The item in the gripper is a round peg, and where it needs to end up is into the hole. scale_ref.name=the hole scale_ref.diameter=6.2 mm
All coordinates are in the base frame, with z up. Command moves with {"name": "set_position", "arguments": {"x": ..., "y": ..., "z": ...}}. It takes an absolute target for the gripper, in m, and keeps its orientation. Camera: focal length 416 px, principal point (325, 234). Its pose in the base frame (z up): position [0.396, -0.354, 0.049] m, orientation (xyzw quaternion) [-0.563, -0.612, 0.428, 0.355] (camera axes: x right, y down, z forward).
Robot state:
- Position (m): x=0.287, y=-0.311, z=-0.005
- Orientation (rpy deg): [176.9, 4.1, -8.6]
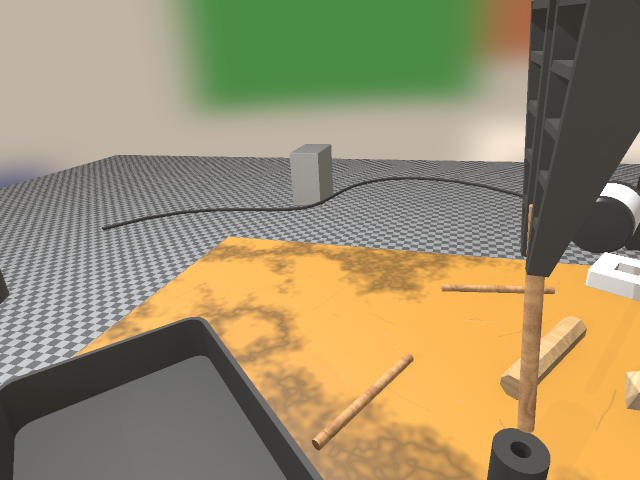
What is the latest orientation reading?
[176.9, 4.1, -8.6]

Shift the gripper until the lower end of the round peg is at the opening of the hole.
{"name": "set_position", "arguments": {"x": 0.287, "y": -0.311, "z": -0.015}}

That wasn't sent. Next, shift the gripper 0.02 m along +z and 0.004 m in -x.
{"name": "set_position", "arguments": {"x": 0.283, "y": -0.311, "z": 0.015}}
